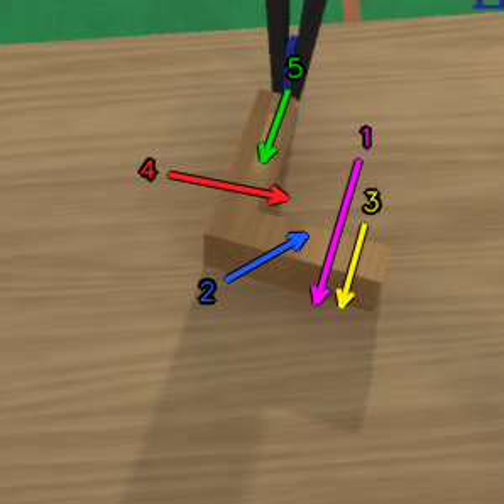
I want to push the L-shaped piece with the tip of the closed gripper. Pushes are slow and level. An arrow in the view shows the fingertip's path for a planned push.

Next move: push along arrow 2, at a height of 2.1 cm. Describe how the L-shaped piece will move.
It slides, and turns counterclockwise by about 15° (seen from above).
